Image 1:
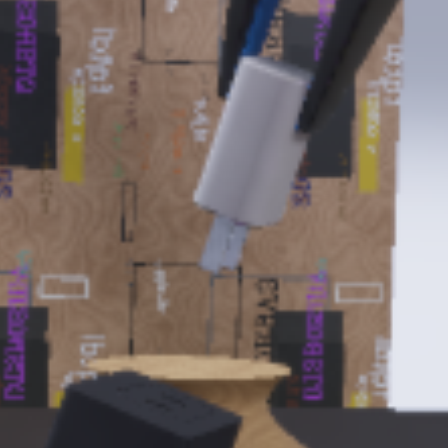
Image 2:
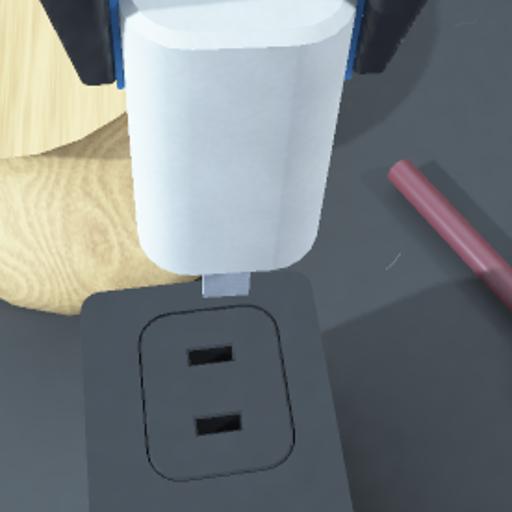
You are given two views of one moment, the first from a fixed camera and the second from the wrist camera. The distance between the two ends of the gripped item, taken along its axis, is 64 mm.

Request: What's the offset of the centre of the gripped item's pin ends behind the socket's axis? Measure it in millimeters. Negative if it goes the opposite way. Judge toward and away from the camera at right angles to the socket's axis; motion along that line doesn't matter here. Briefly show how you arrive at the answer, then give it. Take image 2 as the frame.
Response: Image 2: leading end at (222, 251), socket at (215, 388)
Image 1: leading end at (217, 268), socket at (166, 401)
Let g be the gap along the axis, d the offset away from image 2's camera, and s the offset to the right in image 2
s ≈ 1.3 mm
In image 2 it looks 18.7 mm out along the axis: 0.42 g + 0.91 d - 0.01 s = 18.7
In image 1 it looks 42.5 mm out along the axis: 0.97 g + 0.21 d - 0.09 s = 42.5
Solving: g = 43.9 mm, d = 0.3 mm
So: 0.3
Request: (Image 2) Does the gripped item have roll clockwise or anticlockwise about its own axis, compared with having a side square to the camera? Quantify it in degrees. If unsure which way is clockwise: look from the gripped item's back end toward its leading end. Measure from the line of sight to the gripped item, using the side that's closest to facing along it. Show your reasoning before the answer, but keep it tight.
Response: Across its leading end, its midline runs from (199, 253) to (244, 250)
Square to the camera, that would run from (199, 251) to (244, 252)
So it's rolled about 6° anticlockwise
So: anticlockwise, 6°
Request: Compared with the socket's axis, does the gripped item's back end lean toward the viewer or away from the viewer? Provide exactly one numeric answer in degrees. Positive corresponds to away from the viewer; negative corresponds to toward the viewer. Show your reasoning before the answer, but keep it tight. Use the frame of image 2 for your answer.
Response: If it were straight, the gripped item would be seen about 31° from end-on
It's seen about 28° from end-on
Its back end leans 31 - 28 = 3° toward the viewer, so its leading end points away from the viewer
So: -3
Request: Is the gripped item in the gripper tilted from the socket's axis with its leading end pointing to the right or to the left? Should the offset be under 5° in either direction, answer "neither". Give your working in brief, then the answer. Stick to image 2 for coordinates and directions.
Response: Leading end at (222, 251)
50 mm back along its center line: (230, 26)
If it were straight, that would be at (221, 6)
The difference has a component of 9.2 px to the right
At about 9.4 px/mm, that's 9.2 / 9.4 = 1.0 mm
Its back end leans asin(1.0 / 50) = 1° that way, so its leading end points to the left
So: neither
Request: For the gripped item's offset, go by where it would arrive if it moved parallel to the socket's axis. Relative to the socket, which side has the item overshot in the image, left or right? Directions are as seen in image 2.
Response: Right
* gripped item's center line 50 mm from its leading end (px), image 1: (270, 113)
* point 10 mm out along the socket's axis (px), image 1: (176, 371)
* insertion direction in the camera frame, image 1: [-0.33, 0.94, 0.12]
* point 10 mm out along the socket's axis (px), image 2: (214, 361)
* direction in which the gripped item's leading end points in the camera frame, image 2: [-0.08, 0.57, 0.82]
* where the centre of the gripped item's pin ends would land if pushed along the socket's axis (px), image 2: (222, 385)
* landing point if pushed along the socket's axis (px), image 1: (170, 403)
